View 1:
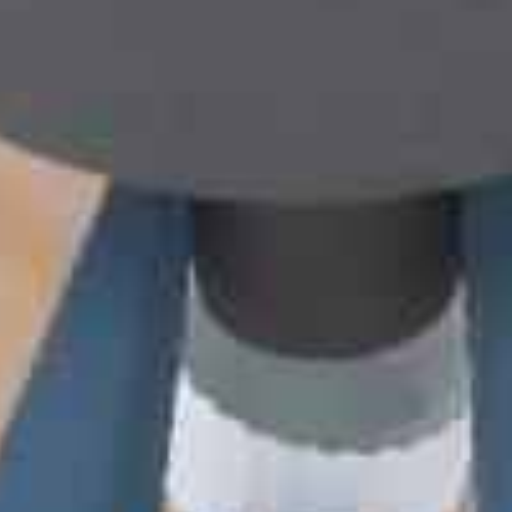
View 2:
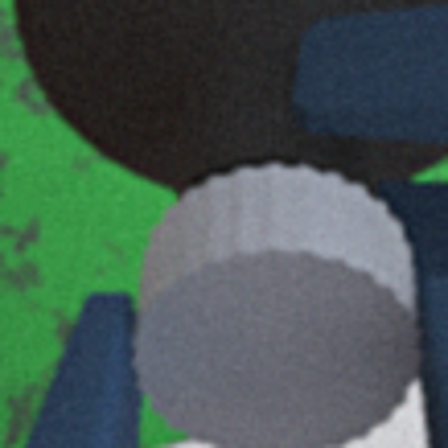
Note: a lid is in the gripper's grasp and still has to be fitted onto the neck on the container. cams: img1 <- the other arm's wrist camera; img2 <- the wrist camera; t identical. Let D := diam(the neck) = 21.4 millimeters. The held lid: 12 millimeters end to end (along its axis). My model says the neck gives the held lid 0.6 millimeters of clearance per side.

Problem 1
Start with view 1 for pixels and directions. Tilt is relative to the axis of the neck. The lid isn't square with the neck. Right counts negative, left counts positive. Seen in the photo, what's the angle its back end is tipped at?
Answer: 10°
